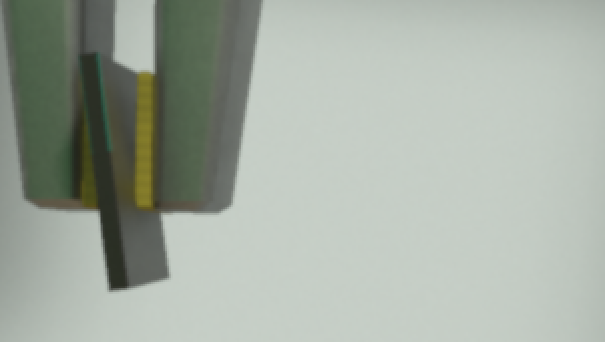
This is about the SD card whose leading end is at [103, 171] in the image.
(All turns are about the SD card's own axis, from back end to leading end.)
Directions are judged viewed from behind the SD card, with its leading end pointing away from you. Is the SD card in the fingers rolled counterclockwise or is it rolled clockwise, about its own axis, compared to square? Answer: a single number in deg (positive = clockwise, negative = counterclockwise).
+8
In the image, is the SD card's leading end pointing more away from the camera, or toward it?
Toward
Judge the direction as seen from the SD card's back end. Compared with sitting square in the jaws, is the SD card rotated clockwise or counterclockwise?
Clockwise
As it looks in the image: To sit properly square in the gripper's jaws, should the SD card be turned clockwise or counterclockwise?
Clockwise
